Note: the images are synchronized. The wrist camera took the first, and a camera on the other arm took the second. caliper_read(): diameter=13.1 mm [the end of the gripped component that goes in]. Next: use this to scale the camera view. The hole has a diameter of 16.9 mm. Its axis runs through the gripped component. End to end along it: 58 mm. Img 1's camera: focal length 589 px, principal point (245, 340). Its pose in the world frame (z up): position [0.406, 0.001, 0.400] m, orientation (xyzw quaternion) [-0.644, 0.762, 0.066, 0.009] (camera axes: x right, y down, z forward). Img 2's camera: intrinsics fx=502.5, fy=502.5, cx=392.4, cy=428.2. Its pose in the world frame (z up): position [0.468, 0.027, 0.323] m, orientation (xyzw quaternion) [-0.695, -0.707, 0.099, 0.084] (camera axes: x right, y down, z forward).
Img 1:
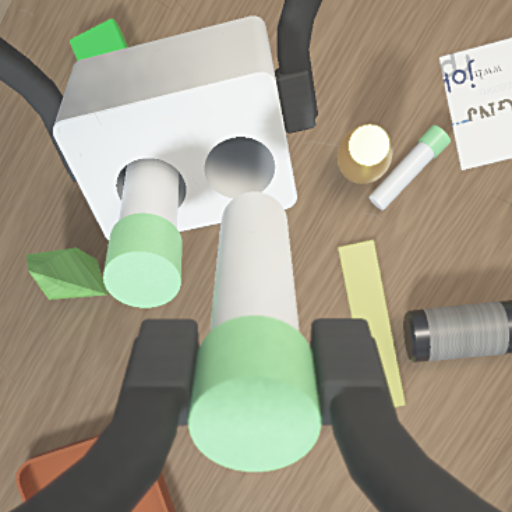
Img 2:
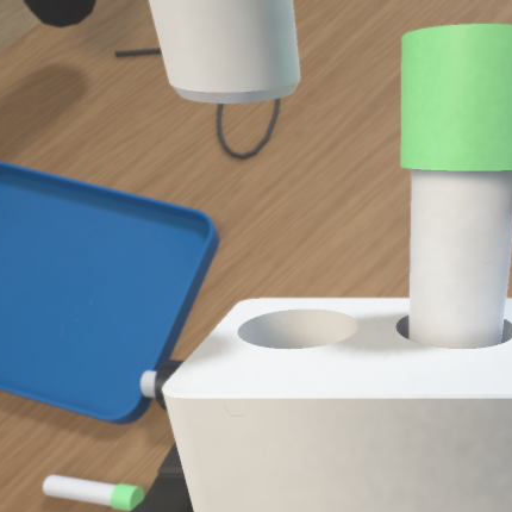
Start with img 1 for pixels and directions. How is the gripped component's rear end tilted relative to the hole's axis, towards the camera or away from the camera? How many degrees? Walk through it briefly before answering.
If it were straight, the gripped component would be seen about 38° from end-on
It's seen about 25° from end-on
Its rear end leans 38 - 25 = 13° towards the camera, so its tip points away from the camera
Answer: towards, 13 deg

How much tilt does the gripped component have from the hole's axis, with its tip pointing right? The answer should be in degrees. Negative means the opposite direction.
2

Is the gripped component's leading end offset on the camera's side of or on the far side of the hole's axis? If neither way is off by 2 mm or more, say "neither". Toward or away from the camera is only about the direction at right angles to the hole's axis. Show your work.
Img 1: tip at (254, 221), hole at (239, 169)
Img 2: tip at (238, 90), hole at (299, 326)
Let g be the gap along the axis, d the offset away from img 1's camera, and s the offset to the right in img 1
s ≈ 2.1 mm
In img 1 it looks 10.1 mm out along the axis: 0.54 g + 0.84 d - 0.01 s = 10.1
In img 2 it looks 24.5 mm out along the axis: 0.95 g + 0.3 d + 0.11 s = 24.5
Solving: g = 27.3 mm, d = -5.5 mm
Answer: camera's side

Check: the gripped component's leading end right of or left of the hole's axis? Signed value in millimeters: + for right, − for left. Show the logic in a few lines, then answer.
Tip at (254, 221), hole at (239, 169)
Gap along the axis ≈ 27.4 mm
Pushed straight in, it lands at (247, 147)
Its miss has a component of 9.2 px right
Scale that way ≈ 4.28 px/mm
Offset = 9.2 / 4.28 = 2.1 mm
Answer: 2.1
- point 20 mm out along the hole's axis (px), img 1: (243, 221)
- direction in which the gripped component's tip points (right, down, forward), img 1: [0.01, -0.59, 0.81]
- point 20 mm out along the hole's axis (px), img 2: (283, 167)
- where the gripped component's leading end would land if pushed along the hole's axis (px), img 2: (270, 339)

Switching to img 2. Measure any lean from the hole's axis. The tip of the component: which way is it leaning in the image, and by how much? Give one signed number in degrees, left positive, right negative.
-2°

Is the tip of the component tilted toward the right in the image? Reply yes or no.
yes

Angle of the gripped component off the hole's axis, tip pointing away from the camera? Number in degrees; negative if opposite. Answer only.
13

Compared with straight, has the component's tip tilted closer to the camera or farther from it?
Farther from the camera.
